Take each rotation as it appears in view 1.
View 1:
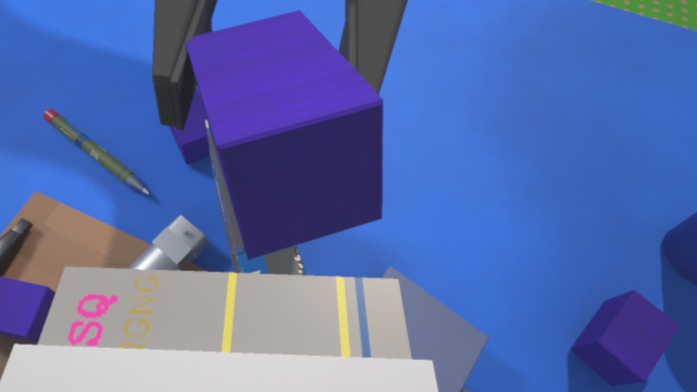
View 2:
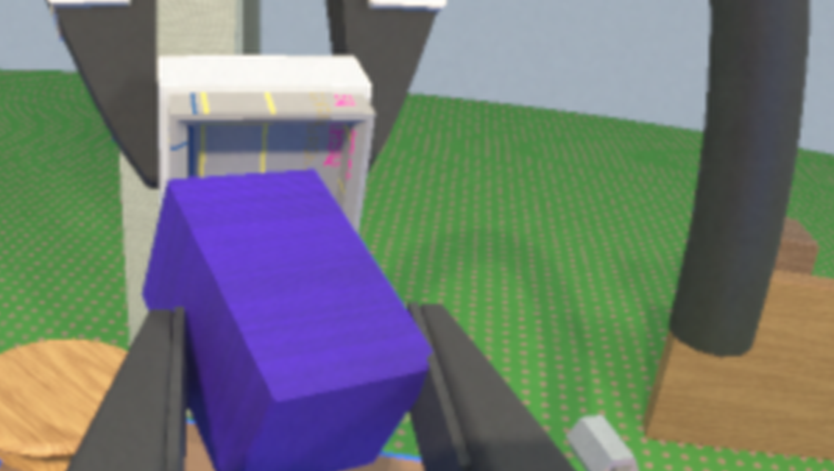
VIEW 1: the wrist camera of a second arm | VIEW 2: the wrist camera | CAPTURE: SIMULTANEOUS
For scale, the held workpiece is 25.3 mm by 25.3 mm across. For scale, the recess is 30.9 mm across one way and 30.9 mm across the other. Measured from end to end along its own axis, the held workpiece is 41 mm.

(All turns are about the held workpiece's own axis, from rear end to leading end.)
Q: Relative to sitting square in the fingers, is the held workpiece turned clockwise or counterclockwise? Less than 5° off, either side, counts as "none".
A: counterclockwise
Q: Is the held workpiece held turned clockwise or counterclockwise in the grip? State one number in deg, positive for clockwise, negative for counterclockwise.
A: -14
